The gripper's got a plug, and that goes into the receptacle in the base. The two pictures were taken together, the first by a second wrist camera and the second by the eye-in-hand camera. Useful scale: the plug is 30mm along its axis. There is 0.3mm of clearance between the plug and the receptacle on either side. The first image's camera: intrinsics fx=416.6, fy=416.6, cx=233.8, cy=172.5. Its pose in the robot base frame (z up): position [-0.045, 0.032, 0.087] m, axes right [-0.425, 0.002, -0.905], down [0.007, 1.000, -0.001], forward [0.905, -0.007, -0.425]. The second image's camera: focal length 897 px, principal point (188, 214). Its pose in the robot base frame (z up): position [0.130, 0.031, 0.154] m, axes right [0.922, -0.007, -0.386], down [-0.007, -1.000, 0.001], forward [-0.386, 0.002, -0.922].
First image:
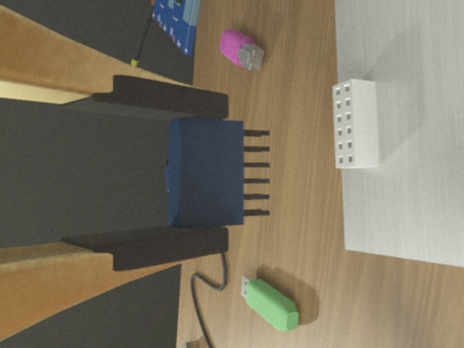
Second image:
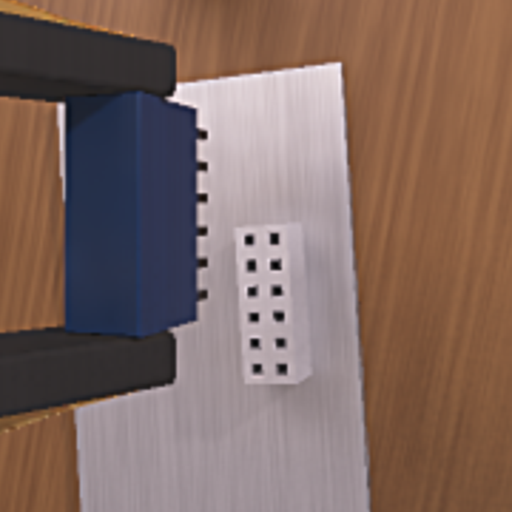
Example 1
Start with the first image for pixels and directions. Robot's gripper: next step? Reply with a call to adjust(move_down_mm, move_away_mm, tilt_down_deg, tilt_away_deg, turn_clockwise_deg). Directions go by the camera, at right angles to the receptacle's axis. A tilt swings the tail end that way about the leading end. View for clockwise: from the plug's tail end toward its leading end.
adjust(-17.5, 3.2, 0, 0, -4)
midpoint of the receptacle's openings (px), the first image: (343, 124)
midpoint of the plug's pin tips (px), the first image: (264, 172)
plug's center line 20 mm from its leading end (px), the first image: (206, 172)
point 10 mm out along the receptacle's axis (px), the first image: (321, 123)
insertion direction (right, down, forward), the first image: [0.91, 0.00, 0.42]
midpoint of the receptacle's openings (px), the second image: (265, 304)
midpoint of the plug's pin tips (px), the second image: (189, 214)
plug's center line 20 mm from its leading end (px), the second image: (135, 214)
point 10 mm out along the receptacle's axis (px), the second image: (248, 309)
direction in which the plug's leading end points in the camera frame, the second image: [0.38, 0.00, 0.93]
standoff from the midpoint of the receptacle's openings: 33.9 mm
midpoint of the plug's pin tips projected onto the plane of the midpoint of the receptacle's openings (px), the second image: (255, 214)
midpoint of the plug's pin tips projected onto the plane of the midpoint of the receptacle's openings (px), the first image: (346, 173)
